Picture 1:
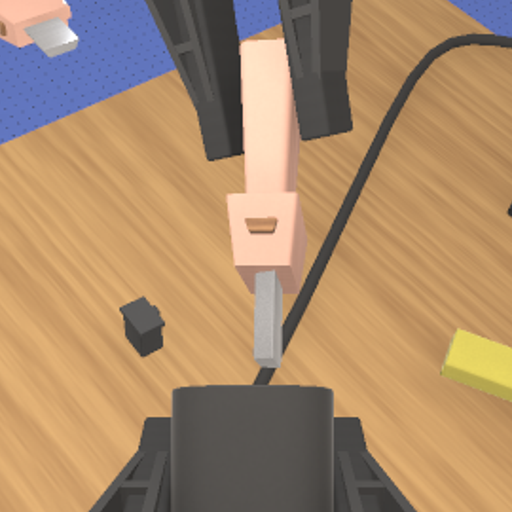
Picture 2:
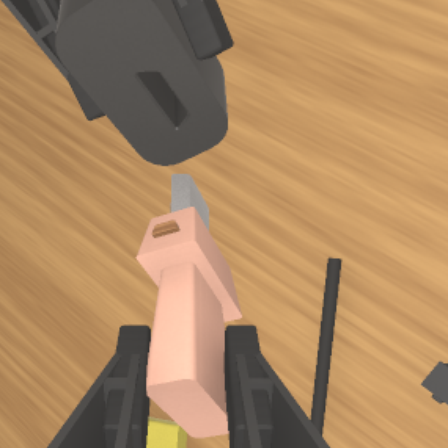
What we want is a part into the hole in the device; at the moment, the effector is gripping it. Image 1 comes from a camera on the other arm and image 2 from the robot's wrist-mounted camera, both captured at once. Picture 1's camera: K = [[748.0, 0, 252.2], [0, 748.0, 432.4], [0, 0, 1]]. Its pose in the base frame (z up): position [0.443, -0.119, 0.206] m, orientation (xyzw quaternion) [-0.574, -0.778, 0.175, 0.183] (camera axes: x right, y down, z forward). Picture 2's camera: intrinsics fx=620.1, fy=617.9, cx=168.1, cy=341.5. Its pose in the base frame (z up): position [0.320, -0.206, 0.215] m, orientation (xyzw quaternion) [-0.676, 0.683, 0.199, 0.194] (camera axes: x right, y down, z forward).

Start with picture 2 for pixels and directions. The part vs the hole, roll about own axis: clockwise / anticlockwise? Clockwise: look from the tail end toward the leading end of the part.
clockwise
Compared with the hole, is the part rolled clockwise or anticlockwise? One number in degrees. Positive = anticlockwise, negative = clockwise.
-8
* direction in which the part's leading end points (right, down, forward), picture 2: [0.01, -0.86, 0.52]
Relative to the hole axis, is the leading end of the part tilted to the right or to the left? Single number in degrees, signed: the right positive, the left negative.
+1
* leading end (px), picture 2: (192, 193)
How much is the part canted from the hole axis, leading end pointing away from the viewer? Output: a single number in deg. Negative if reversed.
-1
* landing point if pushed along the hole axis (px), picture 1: (267, 408)
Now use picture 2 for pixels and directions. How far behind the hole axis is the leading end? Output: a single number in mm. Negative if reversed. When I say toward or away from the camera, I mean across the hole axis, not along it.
+21
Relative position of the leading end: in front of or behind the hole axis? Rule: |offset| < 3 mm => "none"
behind
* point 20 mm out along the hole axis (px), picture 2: (165, 159)
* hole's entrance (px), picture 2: (165, 98)
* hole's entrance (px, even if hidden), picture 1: (239, 400)
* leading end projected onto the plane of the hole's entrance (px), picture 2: (191, 167)
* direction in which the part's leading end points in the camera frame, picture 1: [-0.02, 1.00, -0.04]
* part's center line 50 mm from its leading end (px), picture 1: (272, 120)
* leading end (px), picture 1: (267, 363)
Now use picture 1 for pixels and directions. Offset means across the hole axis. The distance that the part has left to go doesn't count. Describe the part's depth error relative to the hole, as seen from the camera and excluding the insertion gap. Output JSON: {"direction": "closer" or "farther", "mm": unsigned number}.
{"direction": "farther", "mm": 21}
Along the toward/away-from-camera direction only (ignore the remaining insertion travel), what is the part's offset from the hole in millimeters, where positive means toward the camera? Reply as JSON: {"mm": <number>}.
{"mm": -21}
